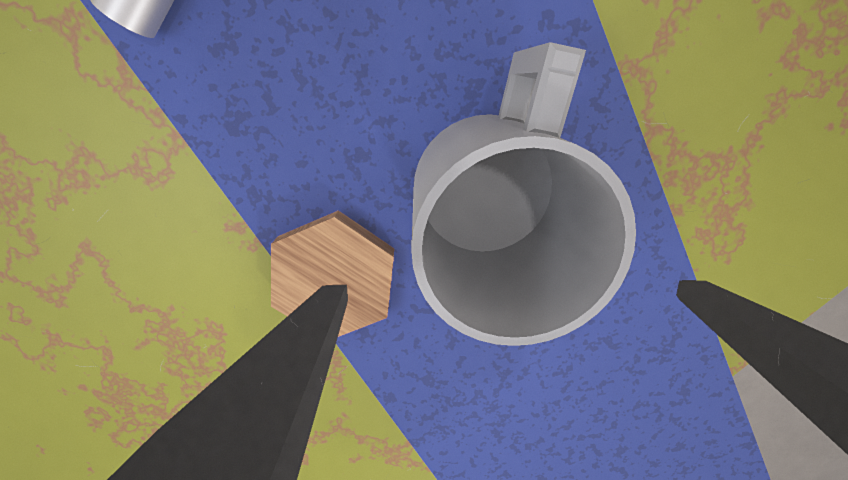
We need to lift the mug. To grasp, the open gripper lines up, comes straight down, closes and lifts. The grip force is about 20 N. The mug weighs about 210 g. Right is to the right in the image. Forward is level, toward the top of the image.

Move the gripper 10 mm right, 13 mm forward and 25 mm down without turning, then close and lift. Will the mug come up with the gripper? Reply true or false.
true

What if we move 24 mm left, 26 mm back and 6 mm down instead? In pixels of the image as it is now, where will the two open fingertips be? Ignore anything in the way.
(283, 352) and (582, 348)

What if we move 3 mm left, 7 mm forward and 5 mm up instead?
(333, 277) and (682, 273)

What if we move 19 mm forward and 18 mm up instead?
(332, 257) and (732, 252)

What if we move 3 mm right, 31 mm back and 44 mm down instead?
(374, 307) and (610, 304)
